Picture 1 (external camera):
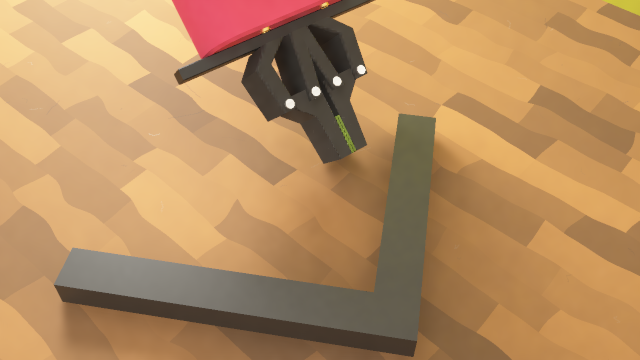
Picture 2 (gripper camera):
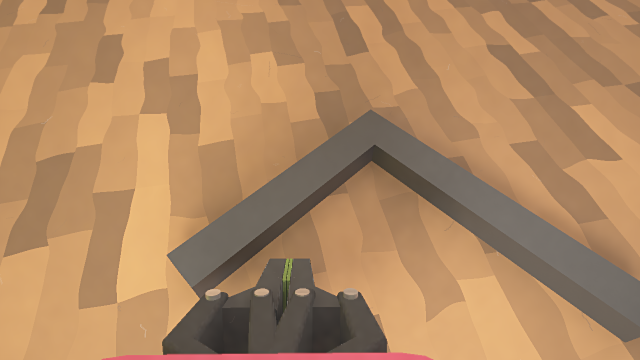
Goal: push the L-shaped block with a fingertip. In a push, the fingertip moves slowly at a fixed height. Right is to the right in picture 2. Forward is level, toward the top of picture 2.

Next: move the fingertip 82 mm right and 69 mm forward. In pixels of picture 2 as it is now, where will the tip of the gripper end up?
[451, 158]

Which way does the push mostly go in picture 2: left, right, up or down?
right

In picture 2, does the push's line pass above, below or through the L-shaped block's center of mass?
Through it

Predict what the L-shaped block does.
It slides along with almost no turn.

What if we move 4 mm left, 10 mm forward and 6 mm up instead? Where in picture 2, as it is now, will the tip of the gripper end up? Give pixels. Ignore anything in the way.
[281, 254]

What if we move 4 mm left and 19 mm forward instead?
[283, 241]
